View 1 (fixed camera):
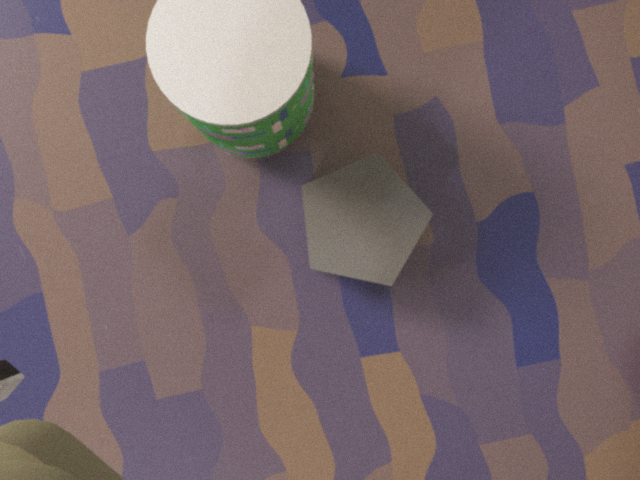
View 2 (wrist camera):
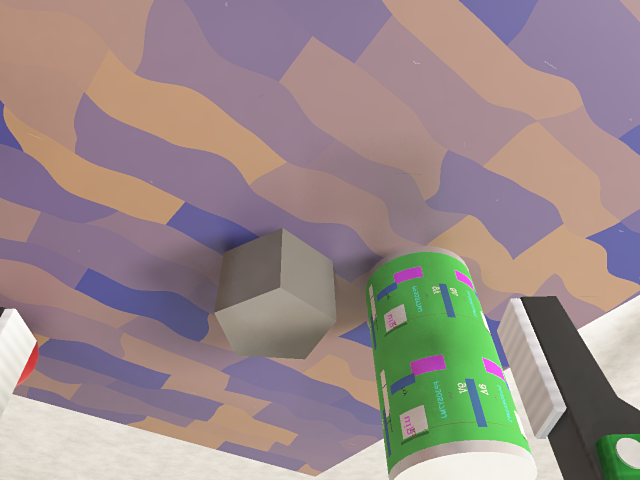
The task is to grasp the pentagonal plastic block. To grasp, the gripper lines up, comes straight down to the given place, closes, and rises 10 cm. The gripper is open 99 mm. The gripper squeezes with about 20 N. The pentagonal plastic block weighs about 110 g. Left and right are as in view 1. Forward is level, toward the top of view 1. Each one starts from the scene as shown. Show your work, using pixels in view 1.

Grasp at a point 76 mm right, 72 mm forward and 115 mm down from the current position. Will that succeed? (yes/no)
Open fingertips: (246, 209) and (398, 337)
Their height above the table: 29 mm
Way in: clear.
The fingers overlap it by 16 mm from their tips.
They only catch its edge, so the first finger pushes it aside.
Answer: no

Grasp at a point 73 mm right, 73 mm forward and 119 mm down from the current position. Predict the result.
Open fingertips: (240, 208) and (390, 335)
Their height above the table: 25 mm
Way in: clear.
The fingers overlap it by 20 mm from their tips.
They meet a corner or a slope.
That's too steep for friction to hold.
Answer: It slips out as the fingers close.

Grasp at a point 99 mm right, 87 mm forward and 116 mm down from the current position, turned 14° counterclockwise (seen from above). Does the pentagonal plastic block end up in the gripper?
Open fingertips: (278, 199) and (456, 285)
Their height above the table: 28 mm
Way in: clear.
The fingers overlap it by 17 mm from their tips.
Width at the pads: 57 mm
Once gripped, the pads press on it about 20° from head-on.
Weight: about 110 g
Center of mass: (360, 223), 8 mm horizontally from the middle of where it's gripped
The pads can hold that.
Answer: Yes
